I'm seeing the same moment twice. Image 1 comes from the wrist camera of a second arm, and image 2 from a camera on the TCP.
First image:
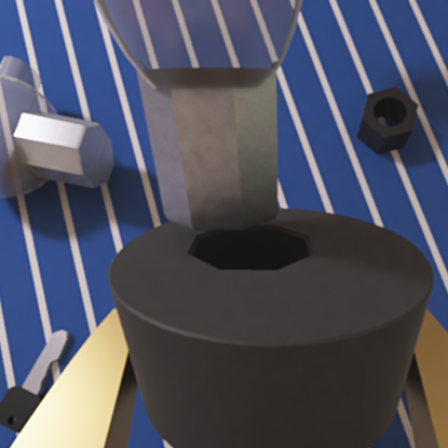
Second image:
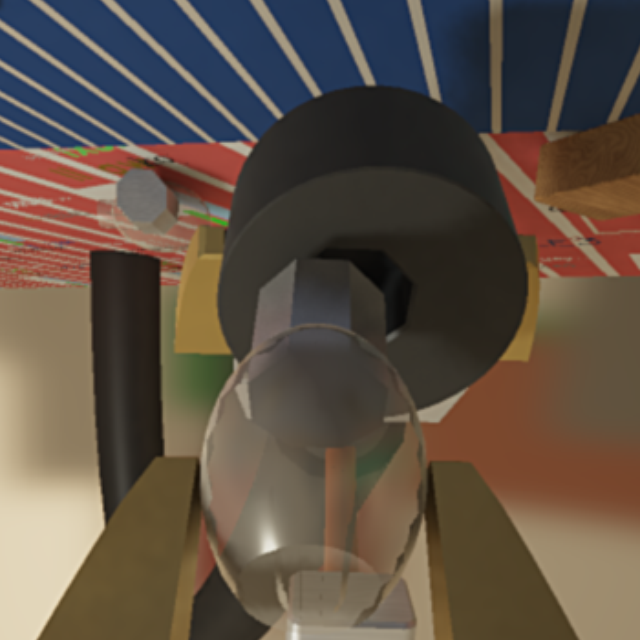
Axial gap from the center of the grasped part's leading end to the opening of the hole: 6.6 mm
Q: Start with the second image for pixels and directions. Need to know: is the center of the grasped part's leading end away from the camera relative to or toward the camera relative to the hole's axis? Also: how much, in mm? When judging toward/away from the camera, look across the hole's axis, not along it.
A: 4.6 mm toward
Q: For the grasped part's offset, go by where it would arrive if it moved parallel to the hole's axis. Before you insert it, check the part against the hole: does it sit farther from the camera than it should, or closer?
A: Closer
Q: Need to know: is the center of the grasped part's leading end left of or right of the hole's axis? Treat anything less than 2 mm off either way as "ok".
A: Left
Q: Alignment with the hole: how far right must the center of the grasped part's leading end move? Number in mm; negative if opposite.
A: 6.7
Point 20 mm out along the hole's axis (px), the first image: (249, 158)
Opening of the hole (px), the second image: (350, 305)
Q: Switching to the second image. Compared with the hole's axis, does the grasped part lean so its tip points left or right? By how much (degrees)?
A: 1 deg right
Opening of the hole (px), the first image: (252, 244)
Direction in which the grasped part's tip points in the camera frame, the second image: [0.02, -0.82, 0.58]
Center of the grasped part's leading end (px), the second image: (321, 308)
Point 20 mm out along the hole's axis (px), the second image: (352, 364)
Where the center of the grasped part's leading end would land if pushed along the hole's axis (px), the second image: (321, 290)
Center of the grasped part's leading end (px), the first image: (224, 212)
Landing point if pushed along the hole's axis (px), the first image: (226, 238)
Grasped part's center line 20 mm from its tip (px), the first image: (215, 121)
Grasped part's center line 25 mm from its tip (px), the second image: (318, 389)
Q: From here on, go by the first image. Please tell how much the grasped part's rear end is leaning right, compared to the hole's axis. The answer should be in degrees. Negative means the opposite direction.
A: -1
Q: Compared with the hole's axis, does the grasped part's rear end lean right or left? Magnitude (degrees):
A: 1 deg left
